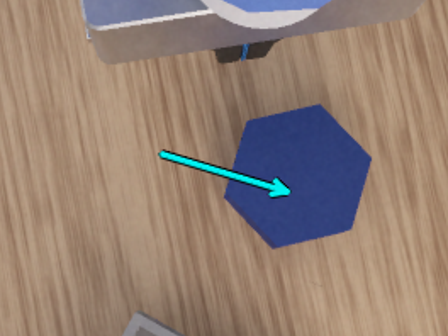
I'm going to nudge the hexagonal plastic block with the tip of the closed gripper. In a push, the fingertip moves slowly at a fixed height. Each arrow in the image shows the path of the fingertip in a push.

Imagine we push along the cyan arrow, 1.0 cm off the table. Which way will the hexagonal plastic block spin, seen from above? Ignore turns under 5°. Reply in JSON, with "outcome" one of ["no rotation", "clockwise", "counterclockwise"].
{"outcome": "counterclockwise"}
